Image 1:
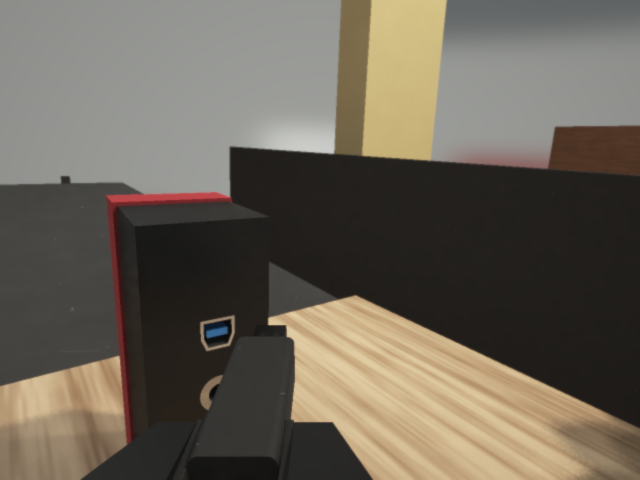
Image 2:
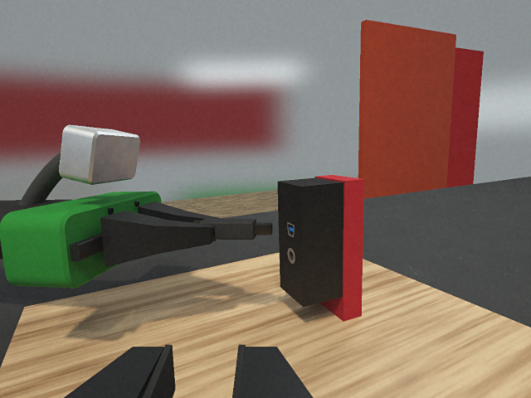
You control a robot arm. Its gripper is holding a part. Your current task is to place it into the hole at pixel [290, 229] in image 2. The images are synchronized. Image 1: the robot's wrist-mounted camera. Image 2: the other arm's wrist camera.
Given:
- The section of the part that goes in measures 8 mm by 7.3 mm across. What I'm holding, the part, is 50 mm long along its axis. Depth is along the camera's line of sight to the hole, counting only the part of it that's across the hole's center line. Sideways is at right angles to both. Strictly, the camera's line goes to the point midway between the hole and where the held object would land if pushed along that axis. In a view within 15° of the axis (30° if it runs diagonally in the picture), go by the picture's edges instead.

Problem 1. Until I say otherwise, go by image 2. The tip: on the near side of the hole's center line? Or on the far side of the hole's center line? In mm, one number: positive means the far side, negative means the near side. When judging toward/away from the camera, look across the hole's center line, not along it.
-9.8
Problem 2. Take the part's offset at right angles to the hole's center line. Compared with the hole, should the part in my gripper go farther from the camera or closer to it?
It should go farther from the camera.
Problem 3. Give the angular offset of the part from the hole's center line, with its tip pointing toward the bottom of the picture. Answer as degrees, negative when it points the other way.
9
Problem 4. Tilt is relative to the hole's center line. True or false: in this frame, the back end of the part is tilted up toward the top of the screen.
True
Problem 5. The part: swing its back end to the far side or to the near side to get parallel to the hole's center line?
near side
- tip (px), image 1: (272, 336)
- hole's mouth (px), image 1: (218, 333)
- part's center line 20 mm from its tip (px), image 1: (261, 379)
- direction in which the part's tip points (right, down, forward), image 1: [0.00, -0.24, 0.97]
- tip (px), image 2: (271, 228)
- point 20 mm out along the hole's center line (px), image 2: (266, 233)
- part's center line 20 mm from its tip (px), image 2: (243, 228)
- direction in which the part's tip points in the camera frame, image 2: [0.99, -0.01, -0.16]
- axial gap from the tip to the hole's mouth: 19.4 mm
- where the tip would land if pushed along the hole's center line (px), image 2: (296, 225)
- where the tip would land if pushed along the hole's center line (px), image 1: (244, 311)
